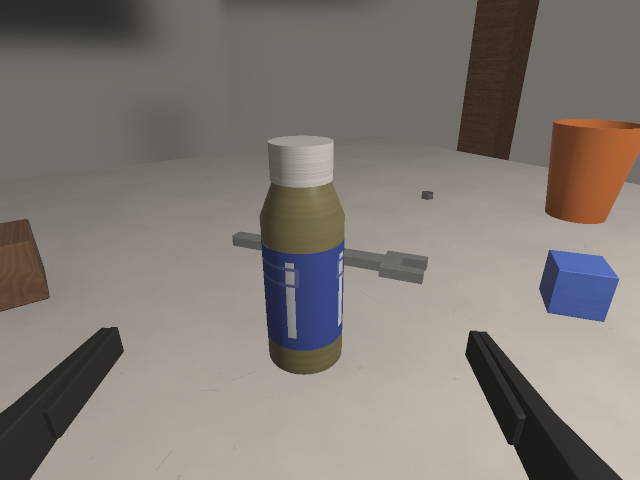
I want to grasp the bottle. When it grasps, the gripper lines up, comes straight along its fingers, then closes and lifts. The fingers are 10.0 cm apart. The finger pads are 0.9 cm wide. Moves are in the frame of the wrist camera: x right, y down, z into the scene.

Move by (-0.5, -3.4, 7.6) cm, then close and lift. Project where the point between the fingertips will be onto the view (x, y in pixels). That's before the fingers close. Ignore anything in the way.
(294, 230)

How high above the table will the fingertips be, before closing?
6.7 cm

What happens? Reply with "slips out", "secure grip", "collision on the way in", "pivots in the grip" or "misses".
secure grip

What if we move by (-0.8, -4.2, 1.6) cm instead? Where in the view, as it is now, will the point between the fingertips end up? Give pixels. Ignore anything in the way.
(272, 201)

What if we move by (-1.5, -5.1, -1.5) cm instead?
(228, 150)
